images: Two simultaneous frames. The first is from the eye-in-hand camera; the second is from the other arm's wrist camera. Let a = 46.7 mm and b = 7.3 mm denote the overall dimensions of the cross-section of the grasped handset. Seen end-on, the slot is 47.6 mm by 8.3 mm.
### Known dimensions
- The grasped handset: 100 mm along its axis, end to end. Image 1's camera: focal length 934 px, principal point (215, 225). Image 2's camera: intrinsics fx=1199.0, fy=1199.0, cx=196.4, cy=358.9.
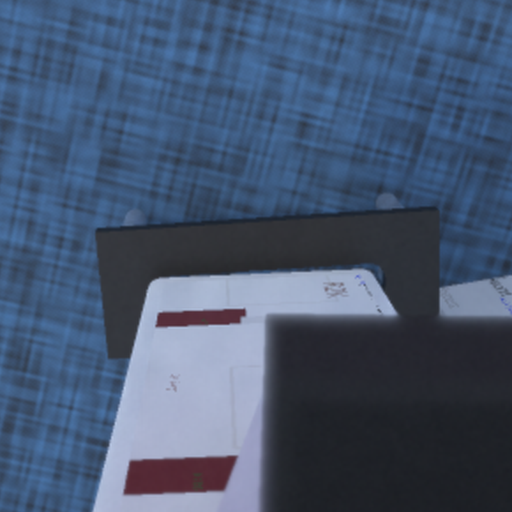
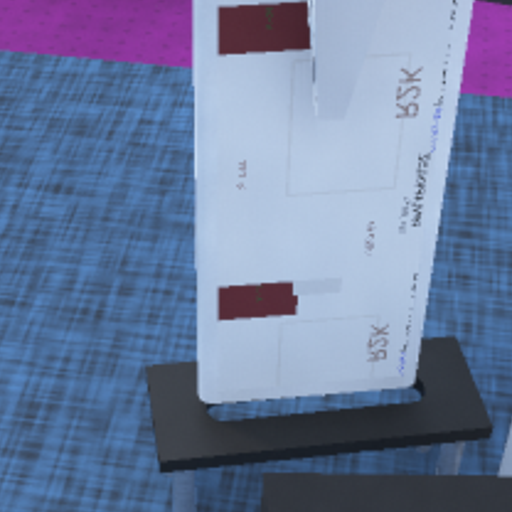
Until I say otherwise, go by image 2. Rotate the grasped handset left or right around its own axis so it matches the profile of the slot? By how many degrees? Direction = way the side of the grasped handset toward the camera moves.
1° right
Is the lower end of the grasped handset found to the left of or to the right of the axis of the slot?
left
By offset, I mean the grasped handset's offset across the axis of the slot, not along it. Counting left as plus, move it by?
-2.3 mm
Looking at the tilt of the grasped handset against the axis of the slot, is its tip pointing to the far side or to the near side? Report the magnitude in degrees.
2° to the near side
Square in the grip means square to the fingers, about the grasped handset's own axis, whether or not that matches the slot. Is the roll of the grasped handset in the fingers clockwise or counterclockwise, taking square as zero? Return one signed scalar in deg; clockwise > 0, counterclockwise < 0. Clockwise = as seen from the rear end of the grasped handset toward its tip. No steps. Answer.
-3
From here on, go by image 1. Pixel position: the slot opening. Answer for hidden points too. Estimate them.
(271, 288)
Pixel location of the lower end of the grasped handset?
(261, 288)
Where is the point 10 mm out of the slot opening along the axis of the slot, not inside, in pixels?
(274, 305)
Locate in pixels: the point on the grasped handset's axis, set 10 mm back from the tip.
(263, 303)
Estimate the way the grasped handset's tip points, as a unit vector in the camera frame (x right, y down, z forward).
[0.00, -0.22, 0.98]
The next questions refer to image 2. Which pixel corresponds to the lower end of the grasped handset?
(306, 388)
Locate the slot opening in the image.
(316, 397)
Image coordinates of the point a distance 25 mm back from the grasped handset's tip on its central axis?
(312, 298)
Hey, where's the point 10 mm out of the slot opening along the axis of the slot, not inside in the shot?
(319, 364)
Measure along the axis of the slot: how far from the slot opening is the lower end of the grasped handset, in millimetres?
2.1 mm
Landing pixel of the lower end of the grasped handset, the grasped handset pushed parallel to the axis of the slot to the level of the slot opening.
(305, 395)
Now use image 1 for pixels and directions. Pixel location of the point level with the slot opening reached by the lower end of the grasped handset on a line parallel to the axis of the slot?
(260, 285)
